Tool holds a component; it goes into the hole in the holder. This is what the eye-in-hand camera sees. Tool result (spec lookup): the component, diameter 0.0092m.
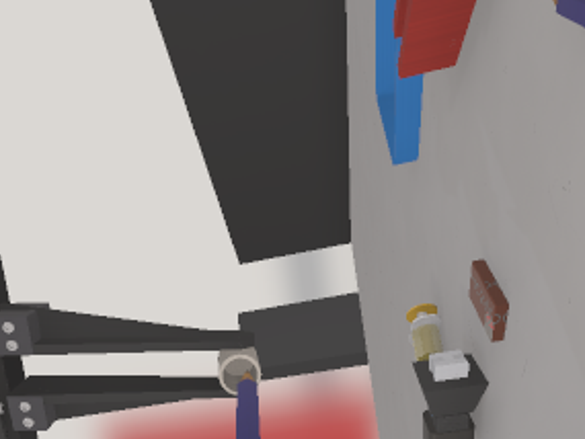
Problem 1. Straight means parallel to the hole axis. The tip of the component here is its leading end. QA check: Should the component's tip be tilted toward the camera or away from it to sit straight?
The tip should be tilted 3.7° away from the camera.
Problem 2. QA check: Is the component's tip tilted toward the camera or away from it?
The tip is tilted 3.7° toward the camera.
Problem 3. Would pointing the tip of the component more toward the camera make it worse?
Yes
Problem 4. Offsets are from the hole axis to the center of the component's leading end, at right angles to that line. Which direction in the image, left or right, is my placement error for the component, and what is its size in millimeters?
Right, 3.4 mm
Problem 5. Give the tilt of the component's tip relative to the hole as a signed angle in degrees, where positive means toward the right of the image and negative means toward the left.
+3.6°
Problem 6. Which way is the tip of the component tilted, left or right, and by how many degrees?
Right, 3.6 degrees
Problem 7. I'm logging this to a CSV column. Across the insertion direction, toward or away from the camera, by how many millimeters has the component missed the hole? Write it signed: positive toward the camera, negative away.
5.0
